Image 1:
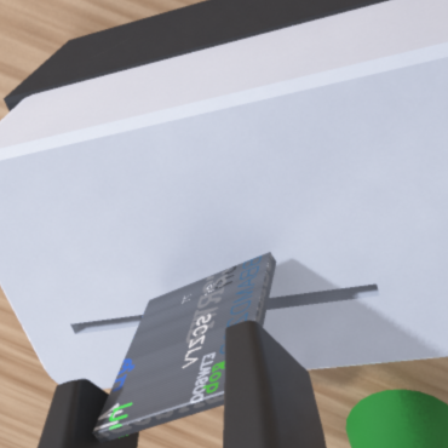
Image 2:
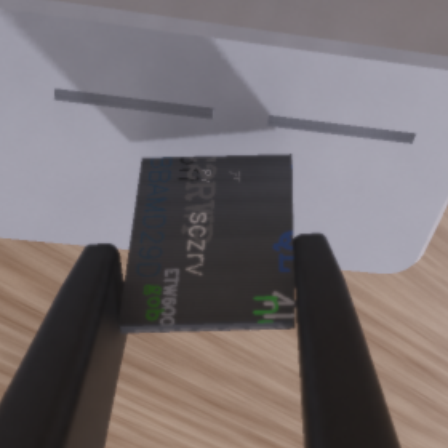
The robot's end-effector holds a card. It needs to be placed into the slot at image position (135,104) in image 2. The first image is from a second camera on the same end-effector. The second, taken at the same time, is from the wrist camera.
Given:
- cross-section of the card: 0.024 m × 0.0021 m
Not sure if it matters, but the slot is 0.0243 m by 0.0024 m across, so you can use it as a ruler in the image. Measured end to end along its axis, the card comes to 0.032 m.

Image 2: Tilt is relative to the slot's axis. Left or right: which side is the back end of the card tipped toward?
Left
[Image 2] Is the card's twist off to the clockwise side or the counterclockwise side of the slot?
counterclockwise
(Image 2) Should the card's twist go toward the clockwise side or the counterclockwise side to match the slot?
clockwise
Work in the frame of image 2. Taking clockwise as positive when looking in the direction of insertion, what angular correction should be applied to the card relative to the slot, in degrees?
13.2°
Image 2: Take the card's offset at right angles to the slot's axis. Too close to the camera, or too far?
Too far.
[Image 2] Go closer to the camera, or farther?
Closer.
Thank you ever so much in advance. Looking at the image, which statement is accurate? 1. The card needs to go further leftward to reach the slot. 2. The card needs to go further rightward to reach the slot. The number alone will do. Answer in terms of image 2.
1
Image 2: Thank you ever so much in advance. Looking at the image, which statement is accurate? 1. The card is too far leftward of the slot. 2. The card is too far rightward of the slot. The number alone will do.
2
